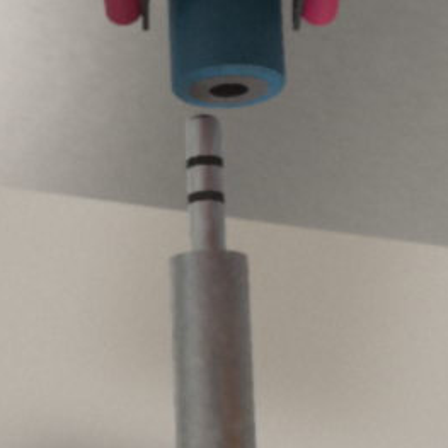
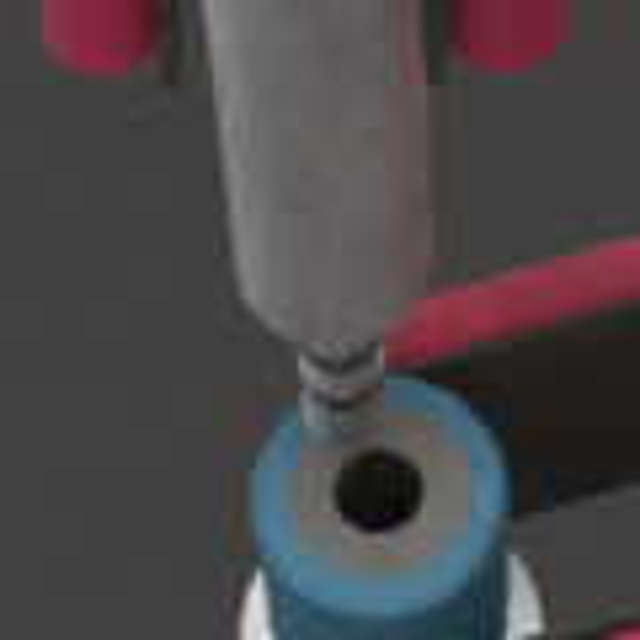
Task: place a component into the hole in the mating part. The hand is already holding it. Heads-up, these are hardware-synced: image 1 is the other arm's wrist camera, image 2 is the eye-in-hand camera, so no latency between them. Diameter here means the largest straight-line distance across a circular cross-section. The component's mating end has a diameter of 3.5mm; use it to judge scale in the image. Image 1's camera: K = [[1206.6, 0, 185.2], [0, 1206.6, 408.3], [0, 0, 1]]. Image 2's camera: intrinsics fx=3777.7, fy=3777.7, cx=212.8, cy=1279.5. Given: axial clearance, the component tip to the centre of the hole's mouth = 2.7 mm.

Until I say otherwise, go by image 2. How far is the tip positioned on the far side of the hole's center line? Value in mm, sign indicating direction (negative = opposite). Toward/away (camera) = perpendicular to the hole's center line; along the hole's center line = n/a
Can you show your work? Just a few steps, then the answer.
Image 2: tip at (345, 416), hole at (378, 491)
Image 1: tip at (203, 118), hole at (228, 89)
Let g be the gap along the axis, d the offset away from image 2's camera, and s the offset to the right in image 2
s ≈ -1.1 mm
In image 2 it looks 3.3 mm out along the axis: 0.41 g + 0.91 d + 0.01 s = 3.3
In image 1 it looks 2.6 mm out along the axis: 0.94 g - 0.12 d - 0.32 s = 2.6
Solving: g = 2.7 mm, d = 2.4 mm
Answer: +2.4
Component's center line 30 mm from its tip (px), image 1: (214, 423)
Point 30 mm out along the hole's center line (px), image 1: (242, 395)
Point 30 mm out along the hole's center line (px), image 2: (348, 142)
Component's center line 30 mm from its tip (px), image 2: (317, 36)
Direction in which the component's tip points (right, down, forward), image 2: [0.07, 0.22, 0.97]
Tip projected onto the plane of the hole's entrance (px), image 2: (348, 443)
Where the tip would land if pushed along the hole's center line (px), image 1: (201, 92)
